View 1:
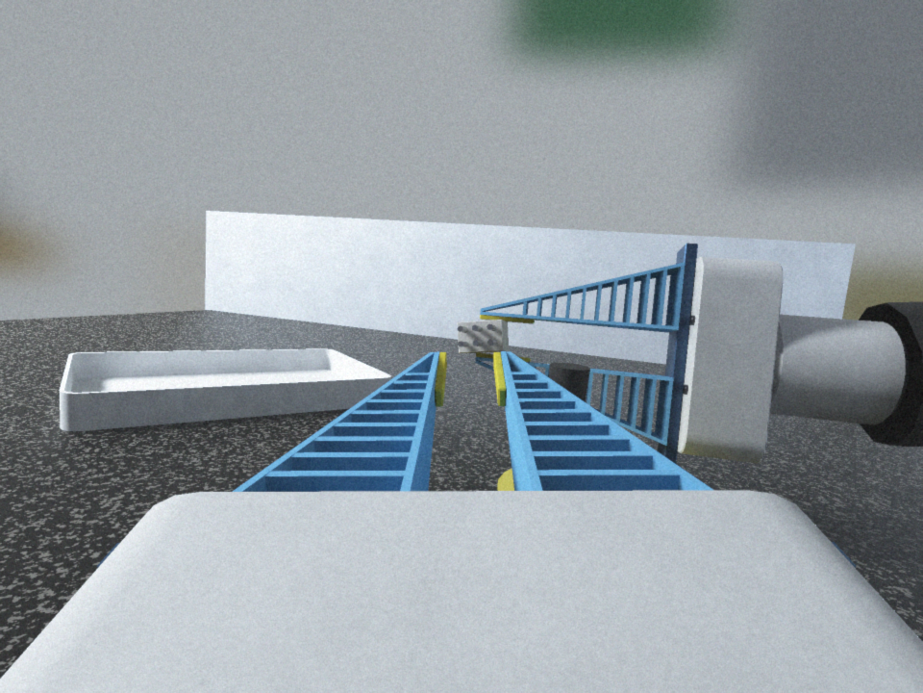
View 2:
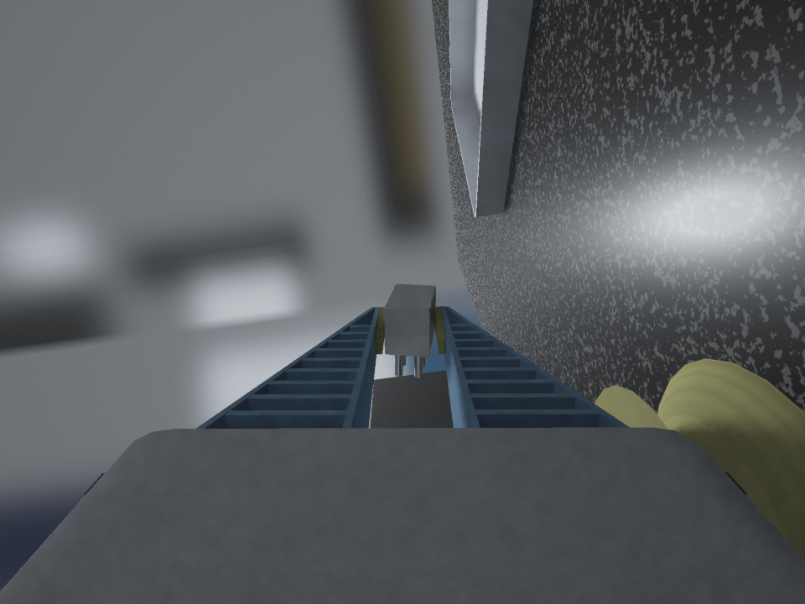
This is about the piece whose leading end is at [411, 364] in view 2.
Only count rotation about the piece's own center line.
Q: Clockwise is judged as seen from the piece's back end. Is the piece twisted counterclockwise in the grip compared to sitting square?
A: no
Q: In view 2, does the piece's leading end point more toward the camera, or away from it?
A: away
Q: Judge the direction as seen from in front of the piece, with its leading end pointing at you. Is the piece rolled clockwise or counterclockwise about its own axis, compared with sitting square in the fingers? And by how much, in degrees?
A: counterclockwise, 8.5 deg
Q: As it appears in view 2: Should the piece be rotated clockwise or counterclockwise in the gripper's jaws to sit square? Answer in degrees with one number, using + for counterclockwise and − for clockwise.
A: 8.5
